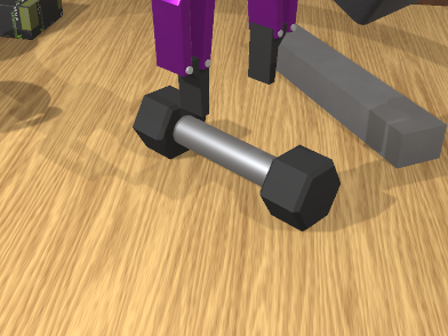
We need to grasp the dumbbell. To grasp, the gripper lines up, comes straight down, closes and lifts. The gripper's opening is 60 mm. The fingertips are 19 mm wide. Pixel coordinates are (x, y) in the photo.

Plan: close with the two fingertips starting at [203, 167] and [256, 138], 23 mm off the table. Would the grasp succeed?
Yes
